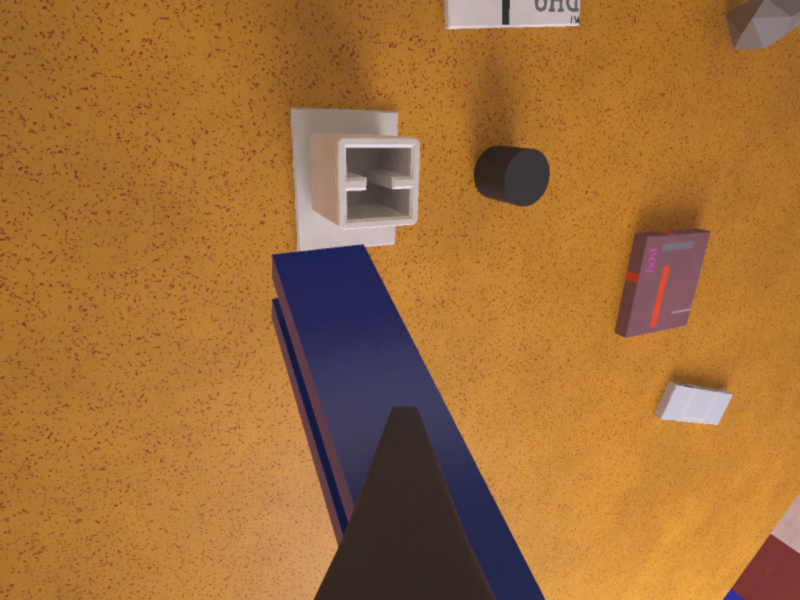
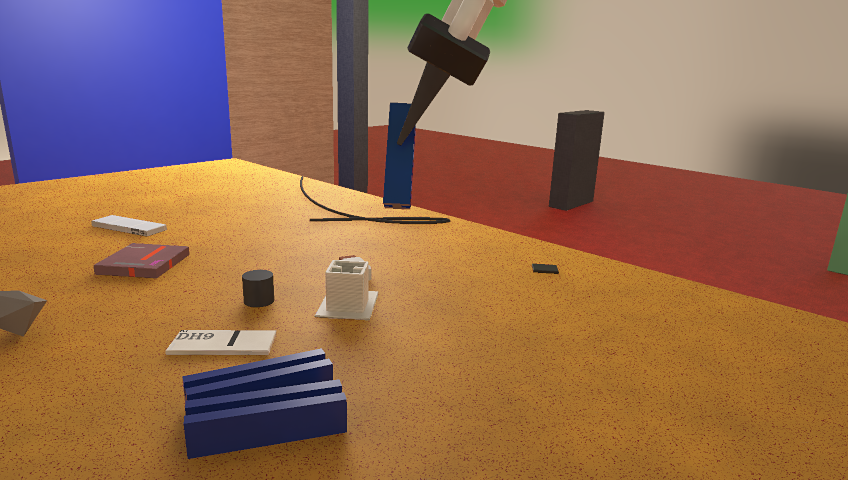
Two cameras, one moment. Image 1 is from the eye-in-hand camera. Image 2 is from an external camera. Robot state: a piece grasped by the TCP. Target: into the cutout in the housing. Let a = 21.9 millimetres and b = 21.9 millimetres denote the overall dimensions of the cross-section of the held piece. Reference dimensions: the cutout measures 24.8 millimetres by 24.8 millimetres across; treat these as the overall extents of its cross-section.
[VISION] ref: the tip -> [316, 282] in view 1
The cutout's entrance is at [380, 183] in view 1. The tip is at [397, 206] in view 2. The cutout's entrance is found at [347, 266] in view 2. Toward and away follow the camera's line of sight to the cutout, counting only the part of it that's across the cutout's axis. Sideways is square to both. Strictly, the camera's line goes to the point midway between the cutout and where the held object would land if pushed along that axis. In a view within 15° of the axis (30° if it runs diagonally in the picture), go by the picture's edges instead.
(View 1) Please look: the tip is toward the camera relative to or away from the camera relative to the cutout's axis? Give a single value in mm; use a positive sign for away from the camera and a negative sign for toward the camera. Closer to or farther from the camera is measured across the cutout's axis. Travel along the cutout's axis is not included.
-24.4
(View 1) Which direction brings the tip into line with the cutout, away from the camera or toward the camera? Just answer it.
away
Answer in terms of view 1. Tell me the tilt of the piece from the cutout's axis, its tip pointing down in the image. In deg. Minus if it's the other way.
-22.6
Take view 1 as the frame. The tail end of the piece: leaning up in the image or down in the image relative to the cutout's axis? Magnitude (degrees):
22.6 degrees down
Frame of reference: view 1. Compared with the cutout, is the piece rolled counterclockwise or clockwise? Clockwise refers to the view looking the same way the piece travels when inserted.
counterclockwise
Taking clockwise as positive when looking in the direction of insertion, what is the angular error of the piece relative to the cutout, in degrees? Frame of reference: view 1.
-1.9°
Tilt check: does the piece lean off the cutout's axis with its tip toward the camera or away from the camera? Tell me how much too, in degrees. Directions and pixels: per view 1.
14.1 degrees toward
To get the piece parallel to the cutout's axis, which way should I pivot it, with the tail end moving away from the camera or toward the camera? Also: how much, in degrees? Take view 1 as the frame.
14.1 degrees toward
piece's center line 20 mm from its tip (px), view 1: [340, 343]
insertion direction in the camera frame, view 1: [-0.44, -0.32, 0.84]
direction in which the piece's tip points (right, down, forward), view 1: [-0.38, -0.70, 0.60]
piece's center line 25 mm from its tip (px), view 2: [398, 176]
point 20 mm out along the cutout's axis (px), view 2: [347, 243]
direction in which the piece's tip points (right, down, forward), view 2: [-0.06, 0.99, -0.14]
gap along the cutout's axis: 49.1 mm
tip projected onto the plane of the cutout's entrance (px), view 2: [395, 262]
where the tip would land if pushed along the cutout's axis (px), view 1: [274, 238]
